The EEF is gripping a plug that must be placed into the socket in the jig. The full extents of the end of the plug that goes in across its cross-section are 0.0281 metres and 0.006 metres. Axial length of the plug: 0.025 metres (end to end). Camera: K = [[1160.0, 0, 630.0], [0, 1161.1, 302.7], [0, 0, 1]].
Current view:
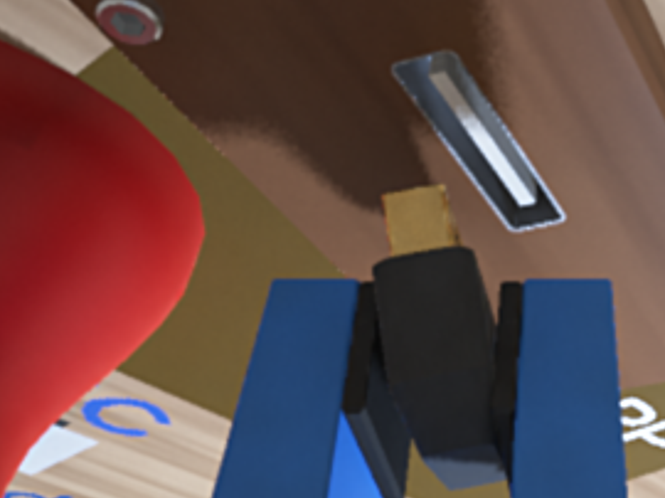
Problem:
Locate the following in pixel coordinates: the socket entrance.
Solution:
(485, 149)

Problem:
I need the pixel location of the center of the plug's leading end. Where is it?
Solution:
(431, 237)

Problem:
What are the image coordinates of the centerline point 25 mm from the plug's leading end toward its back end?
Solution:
(468, 465)

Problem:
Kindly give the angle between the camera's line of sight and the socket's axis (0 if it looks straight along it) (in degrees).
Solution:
50°

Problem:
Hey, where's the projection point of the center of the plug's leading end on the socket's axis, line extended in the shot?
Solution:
(479, 207)

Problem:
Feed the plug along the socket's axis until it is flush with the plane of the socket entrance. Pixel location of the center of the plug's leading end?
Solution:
(438, 180)

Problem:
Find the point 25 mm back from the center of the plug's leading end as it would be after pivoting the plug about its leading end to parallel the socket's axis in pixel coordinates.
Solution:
(406, 449)

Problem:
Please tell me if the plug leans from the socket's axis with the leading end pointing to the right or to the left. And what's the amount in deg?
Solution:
left, 14°

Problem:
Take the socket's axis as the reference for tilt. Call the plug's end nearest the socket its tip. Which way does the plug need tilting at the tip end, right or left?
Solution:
Right

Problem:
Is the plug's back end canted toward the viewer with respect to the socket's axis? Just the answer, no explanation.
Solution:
no

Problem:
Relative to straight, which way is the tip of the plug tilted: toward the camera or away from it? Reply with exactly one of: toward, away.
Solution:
toward

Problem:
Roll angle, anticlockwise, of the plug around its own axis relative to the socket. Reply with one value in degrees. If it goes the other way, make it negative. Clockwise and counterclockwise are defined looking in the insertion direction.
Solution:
-20

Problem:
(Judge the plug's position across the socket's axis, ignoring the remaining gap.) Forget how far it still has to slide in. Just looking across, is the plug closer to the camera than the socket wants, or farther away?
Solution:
farther away

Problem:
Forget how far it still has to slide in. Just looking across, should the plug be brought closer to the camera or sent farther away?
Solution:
closer
